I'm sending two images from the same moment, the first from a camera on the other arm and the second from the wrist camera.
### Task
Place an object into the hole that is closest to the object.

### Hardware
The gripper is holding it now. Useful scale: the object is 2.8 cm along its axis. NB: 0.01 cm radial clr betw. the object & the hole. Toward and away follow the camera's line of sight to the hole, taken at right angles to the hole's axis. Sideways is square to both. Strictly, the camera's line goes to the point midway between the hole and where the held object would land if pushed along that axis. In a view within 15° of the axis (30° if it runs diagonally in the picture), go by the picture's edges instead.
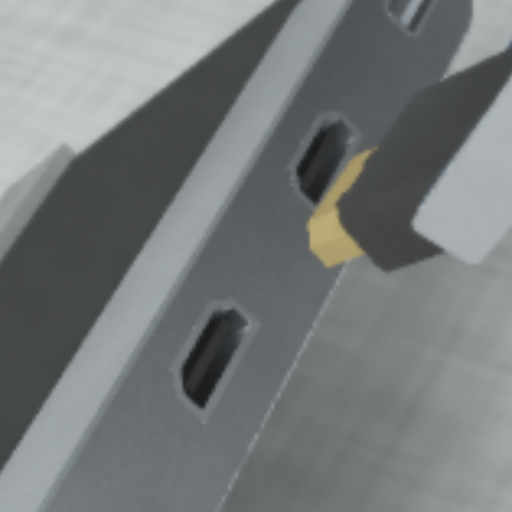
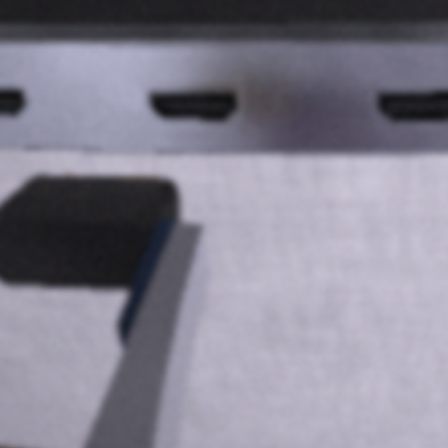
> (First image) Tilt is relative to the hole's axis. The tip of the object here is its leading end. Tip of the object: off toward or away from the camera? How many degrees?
Away, 6°
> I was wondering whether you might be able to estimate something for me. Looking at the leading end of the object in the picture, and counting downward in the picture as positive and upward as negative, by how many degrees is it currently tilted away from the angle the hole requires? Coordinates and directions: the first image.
-6°
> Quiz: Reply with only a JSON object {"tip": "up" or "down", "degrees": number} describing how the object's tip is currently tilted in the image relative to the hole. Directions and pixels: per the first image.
{"tip": "up", "degrees": 6}
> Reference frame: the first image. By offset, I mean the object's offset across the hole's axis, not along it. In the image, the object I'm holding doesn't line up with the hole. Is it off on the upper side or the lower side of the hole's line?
upper
